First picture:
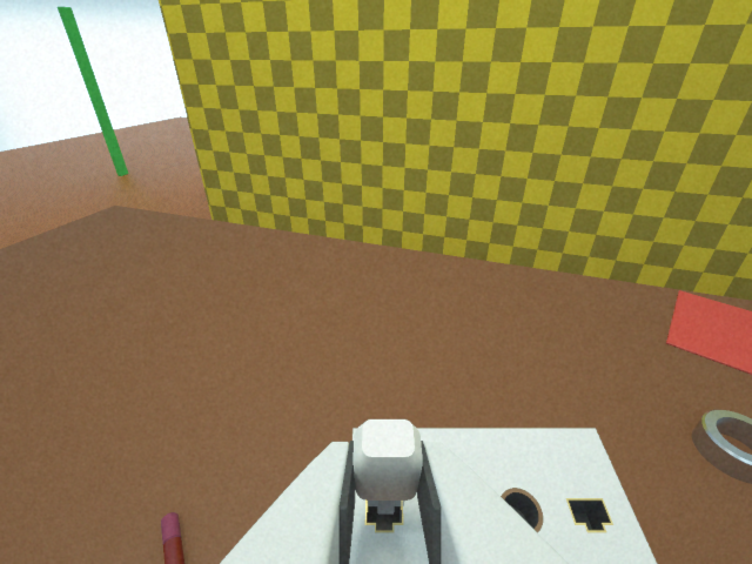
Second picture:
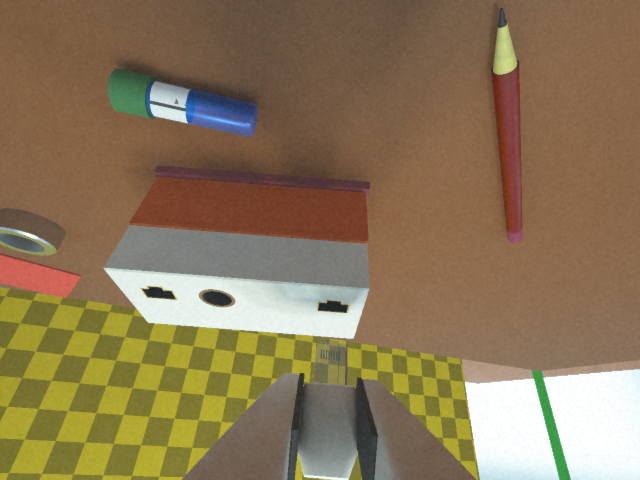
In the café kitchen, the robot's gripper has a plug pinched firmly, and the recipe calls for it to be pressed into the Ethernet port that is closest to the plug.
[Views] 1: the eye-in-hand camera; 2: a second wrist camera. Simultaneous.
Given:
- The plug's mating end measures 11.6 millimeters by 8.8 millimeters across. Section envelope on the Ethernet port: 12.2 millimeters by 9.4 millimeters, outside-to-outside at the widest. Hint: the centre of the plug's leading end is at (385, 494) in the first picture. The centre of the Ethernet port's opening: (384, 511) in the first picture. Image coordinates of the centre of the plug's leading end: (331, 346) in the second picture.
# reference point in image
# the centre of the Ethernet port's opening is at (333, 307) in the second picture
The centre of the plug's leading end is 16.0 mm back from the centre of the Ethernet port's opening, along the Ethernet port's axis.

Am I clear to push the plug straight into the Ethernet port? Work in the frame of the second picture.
Yes. It's lined up and straight, so push it straight in.

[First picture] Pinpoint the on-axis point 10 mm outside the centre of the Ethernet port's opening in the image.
(384, 501)

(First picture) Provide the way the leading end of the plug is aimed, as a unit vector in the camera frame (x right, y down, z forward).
[0.00, 0.76, 0.65]

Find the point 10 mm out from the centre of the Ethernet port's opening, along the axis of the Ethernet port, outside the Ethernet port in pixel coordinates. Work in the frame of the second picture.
(332, 330)

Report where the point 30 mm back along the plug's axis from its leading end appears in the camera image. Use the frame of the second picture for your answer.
(327, 439)

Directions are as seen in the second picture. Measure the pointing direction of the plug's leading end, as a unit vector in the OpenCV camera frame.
[0.06, -0.76, 0.65]

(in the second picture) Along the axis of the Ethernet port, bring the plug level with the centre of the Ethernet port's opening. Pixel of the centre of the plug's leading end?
(332, 307)

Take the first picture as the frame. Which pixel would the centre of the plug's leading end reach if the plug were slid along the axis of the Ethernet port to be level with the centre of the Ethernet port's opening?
(384, 511)

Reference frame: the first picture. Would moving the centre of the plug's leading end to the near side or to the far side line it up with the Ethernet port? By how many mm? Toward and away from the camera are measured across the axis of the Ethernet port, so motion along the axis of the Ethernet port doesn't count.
0 mm

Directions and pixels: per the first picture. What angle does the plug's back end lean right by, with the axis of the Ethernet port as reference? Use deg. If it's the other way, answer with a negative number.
0
